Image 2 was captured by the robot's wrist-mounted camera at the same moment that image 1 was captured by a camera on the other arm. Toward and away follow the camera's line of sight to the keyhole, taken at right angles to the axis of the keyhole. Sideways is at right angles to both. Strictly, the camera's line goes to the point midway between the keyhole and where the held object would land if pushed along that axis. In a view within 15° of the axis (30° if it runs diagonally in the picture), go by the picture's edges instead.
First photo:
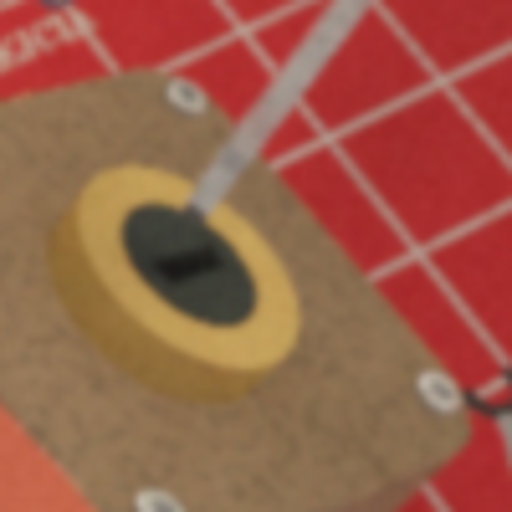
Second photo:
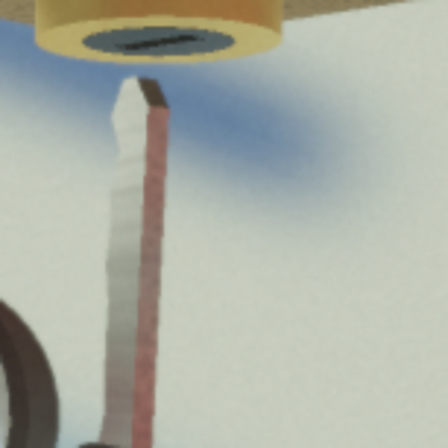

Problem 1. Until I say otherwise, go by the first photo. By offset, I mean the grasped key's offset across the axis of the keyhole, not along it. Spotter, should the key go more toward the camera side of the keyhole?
Yes

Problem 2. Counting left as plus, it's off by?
2.8 mm

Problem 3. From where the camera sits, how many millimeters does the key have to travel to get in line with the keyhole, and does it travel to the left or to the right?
2.8 mm, to the right

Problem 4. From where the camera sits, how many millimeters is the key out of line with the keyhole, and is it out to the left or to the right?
2.8 mm, to the left

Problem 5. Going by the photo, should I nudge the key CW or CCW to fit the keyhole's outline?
Nudge it 24.9° CW.

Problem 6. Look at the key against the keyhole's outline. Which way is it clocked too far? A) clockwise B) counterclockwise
B

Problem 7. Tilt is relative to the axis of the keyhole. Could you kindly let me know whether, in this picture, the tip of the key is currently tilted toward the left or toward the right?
The tip is tilted toward the right.

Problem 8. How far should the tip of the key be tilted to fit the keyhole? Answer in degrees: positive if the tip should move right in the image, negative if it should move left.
-2.9°
